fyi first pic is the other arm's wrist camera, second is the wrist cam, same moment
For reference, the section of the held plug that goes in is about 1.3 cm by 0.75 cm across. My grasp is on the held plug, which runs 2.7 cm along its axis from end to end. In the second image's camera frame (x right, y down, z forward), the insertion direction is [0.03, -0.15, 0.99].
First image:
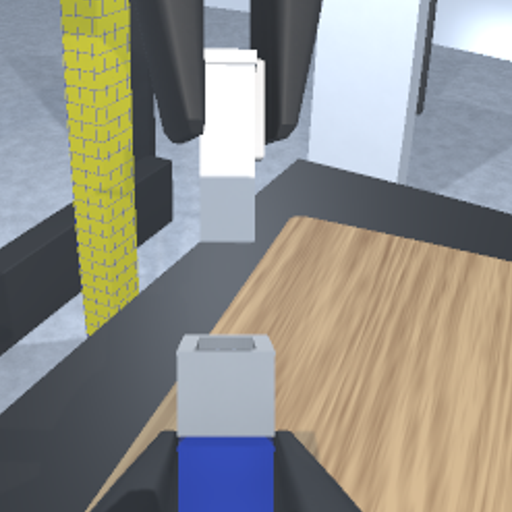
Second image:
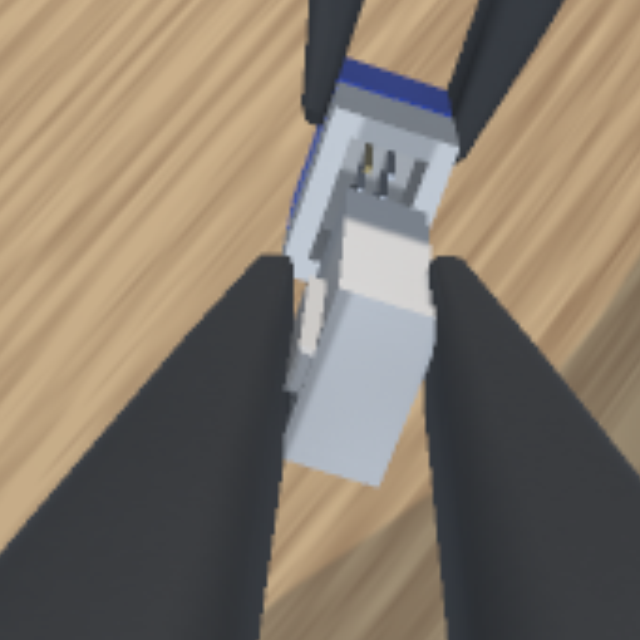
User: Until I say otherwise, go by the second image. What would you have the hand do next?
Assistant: It's lined up and straight, so push it straight in.

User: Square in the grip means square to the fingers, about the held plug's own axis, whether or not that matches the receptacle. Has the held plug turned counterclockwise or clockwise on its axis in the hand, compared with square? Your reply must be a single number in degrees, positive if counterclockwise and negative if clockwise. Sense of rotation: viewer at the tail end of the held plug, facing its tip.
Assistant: -17.8
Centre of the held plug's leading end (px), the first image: (227, 242)
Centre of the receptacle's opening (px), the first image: (225, 342)
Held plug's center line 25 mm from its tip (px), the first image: (228, 73)
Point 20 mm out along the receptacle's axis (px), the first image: (225, 204)
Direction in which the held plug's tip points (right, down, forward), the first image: [0.00, 1.00, 0.05]
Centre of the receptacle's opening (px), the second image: (367, 211)
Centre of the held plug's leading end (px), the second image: (364, 262)
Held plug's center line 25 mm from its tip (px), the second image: (359, 380)
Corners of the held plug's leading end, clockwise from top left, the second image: (347, 186), (426, 211), (379, 336), (302, 312)
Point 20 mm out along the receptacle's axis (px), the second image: (366, 283)
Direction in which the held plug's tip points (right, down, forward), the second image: [0.03, -0.15, 0.99]
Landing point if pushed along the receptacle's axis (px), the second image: (365, 212)
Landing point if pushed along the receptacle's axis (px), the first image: (227, 342)
